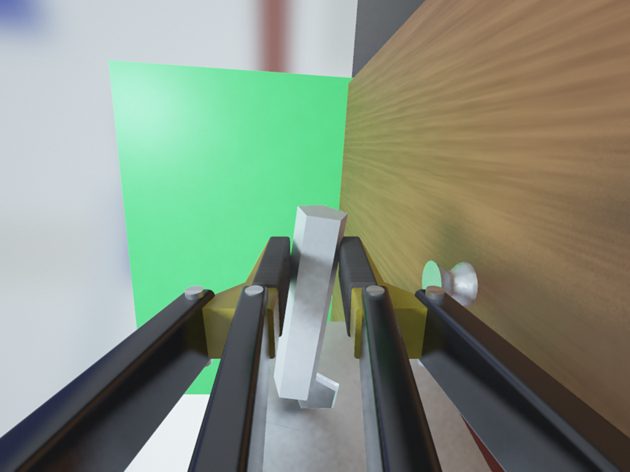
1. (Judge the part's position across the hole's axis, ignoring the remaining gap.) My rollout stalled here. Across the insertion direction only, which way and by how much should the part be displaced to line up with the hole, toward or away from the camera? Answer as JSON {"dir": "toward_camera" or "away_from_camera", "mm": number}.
{"dir": "away_from_camera", "mm": 2.5}
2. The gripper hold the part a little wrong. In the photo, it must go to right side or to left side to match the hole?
Right side
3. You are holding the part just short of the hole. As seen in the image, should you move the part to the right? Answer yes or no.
Yes
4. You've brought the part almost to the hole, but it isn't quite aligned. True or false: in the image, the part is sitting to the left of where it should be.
True
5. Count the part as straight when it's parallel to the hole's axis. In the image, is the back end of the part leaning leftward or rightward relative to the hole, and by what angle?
Rightward, 5°
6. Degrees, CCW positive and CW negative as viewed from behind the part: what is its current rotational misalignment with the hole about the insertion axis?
-3°
